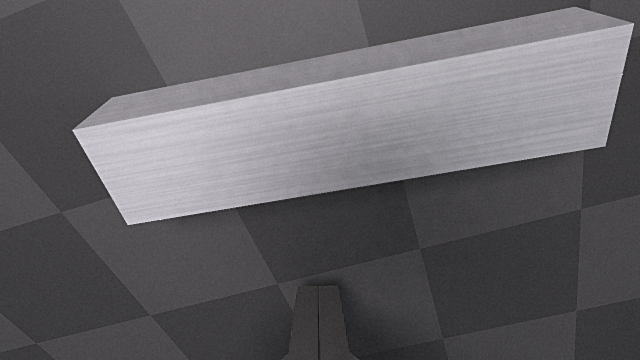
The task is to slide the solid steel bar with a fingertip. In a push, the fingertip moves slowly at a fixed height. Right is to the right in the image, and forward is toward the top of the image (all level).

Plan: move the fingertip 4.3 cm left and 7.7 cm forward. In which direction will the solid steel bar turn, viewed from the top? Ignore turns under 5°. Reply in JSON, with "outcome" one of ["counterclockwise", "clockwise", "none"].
{"outcome": "clockwise"}

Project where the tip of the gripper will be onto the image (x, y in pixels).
[147, 104]

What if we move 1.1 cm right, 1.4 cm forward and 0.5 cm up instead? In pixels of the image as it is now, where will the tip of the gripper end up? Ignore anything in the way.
[353, 290]

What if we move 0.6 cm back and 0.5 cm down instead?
[318, 306]
